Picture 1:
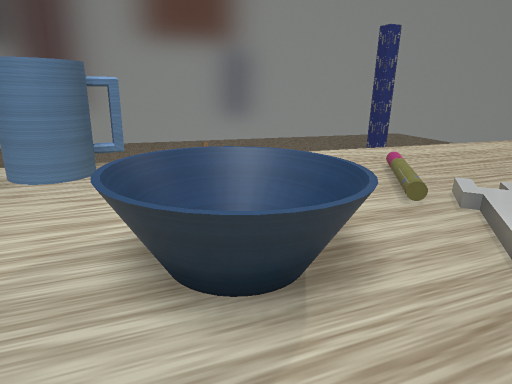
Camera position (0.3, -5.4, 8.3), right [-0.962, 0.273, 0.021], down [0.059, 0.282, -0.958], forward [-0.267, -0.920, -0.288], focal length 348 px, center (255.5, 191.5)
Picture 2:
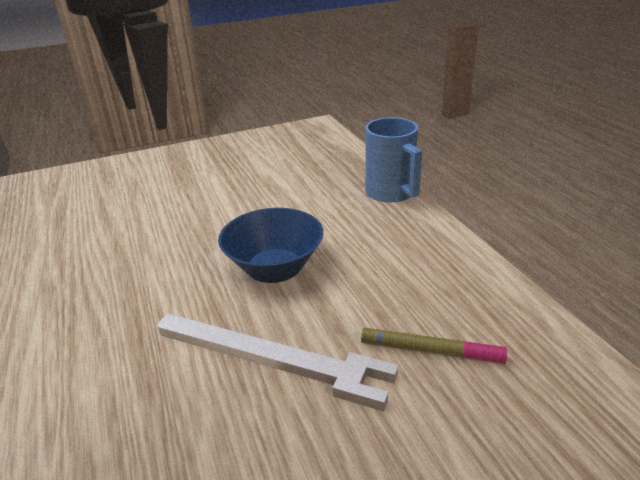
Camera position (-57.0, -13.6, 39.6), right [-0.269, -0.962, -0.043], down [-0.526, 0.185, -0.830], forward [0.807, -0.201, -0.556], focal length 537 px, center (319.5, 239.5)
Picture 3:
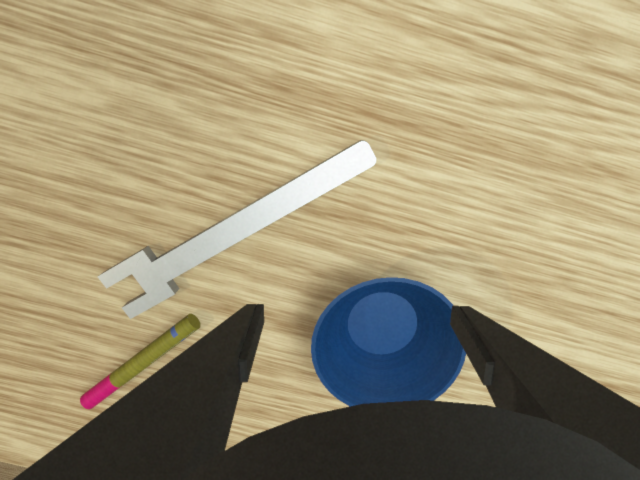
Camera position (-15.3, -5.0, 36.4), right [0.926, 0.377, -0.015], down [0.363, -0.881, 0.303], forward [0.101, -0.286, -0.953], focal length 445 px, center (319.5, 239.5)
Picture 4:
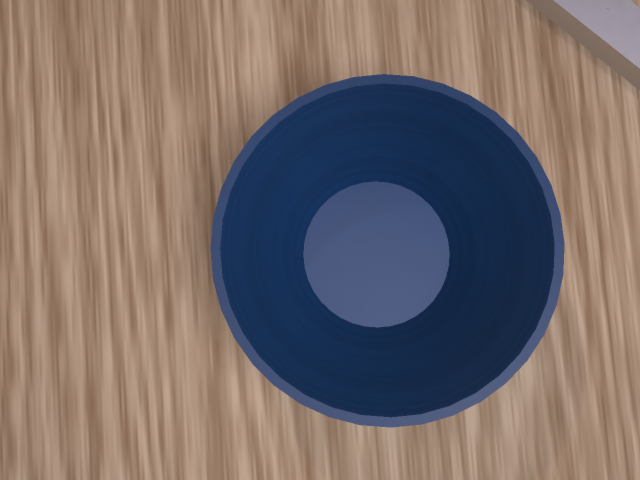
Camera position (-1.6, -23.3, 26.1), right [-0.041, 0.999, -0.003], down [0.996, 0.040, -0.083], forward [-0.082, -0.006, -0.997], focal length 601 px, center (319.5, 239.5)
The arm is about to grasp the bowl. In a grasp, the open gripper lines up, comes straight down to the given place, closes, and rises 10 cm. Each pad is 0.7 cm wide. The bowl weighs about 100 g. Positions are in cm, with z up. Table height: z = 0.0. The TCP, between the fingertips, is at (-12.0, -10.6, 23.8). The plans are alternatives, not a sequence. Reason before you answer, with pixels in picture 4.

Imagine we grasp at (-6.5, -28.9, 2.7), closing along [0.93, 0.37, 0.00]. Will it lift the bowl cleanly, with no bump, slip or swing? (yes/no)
Open fingertips: (161, 93) and (208, 230)
Their height above the table: 2.7 cm
Way in: a finger hits the bowl at (213, 235).
Answer: no

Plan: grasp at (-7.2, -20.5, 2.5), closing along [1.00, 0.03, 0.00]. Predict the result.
Open fingertips: (398, 225) and (398, 81)
Their height above the table: 2.5 cm
Way in: clear.
The fingers overlap it by 2.1 cm from their tips.
Width at the pads: 1.7 cm
Once gripped, the pads press on it about 20° from head-on.
Weight: about 100 g
Center of mass: (380, 251), 5.5 cm horizontally from the middle of where it's gripped
That's more twist than the pads can resist.
Answer: It swings in the fingers, since they grip too far from its center of mass.
